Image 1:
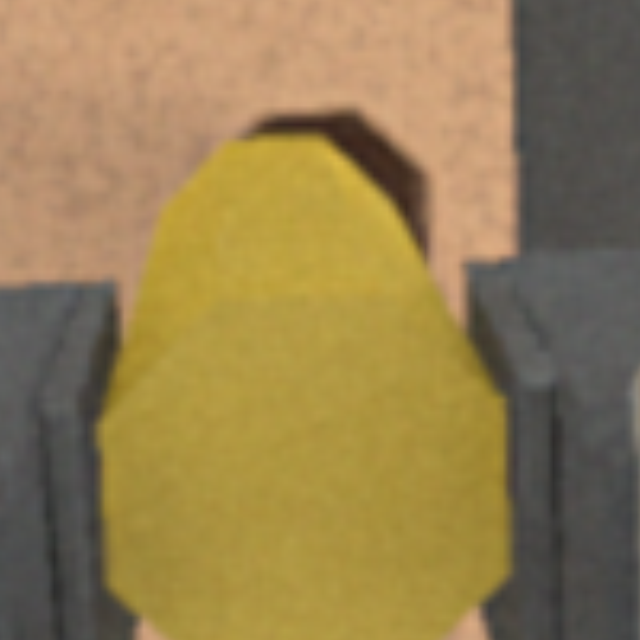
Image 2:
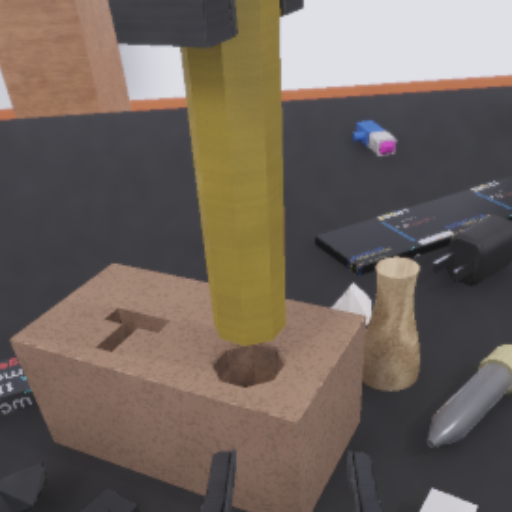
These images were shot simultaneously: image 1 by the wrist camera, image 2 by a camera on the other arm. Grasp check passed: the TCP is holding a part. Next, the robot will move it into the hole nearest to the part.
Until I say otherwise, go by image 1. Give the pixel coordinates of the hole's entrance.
[315, 228]
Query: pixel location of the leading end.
[276, 254]
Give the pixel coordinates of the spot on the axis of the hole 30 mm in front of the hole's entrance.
[321, 277]
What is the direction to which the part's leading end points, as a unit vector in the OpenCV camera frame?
[0.01, -0.24, 0.97]
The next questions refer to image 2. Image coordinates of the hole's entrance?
[248, 363]
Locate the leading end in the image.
[249, 324]
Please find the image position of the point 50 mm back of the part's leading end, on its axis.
[238, 163]
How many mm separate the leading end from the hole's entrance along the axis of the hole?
12.7 mm
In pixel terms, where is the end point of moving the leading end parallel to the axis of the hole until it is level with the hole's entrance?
[252, 356]
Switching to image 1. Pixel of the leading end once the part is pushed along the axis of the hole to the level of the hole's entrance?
[276, 234]
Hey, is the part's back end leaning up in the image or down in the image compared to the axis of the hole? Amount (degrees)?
Up, 2°
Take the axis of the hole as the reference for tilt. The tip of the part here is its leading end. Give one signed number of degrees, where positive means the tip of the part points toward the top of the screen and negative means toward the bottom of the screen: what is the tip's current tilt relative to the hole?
-2
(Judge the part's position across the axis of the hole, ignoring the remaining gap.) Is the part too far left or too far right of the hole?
left
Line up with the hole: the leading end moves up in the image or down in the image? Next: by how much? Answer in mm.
Up, 0.6 mm
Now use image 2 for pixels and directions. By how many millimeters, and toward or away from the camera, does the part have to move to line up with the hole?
3.5 mm toward the camera.
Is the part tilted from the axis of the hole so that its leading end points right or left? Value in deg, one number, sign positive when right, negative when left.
-1
